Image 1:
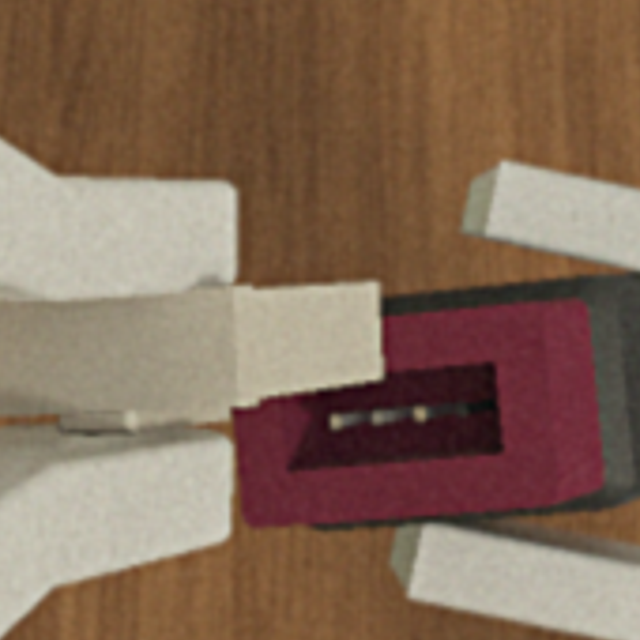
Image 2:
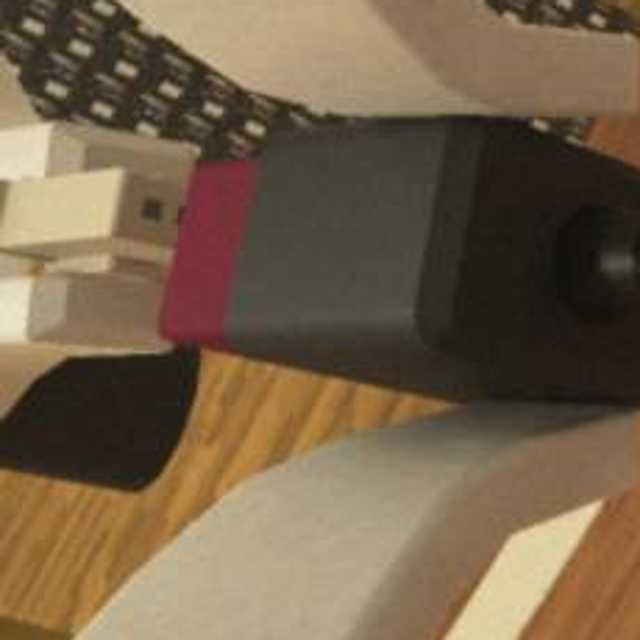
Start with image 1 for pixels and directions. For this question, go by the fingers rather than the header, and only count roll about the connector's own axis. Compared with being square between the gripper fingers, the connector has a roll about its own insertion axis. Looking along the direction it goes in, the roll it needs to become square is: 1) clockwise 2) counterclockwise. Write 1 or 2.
1

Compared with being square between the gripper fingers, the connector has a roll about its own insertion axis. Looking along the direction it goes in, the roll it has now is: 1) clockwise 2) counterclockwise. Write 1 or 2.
2

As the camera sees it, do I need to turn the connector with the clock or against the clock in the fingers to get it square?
with

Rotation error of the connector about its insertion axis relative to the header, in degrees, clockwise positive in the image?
+3

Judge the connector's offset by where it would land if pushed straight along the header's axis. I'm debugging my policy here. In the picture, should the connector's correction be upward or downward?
Downward

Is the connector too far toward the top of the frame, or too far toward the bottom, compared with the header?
Too far toward the top
